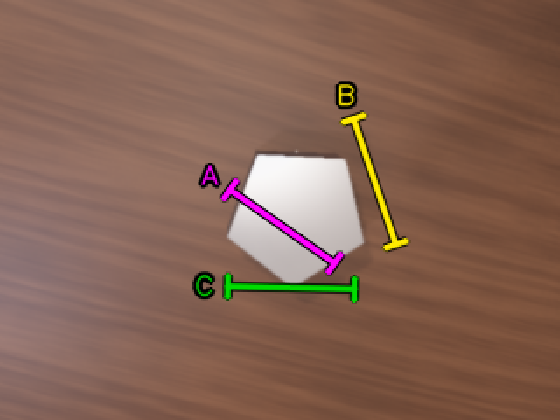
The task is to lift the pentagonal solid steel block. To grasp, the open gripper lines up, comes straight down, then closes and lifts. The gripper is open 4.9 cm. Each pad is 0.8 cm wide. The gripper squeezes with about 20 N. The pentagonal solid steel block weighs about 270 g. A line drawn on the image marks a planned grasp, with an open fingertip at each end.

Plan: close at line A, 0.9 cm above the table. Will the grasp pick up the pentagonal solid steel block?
Yes
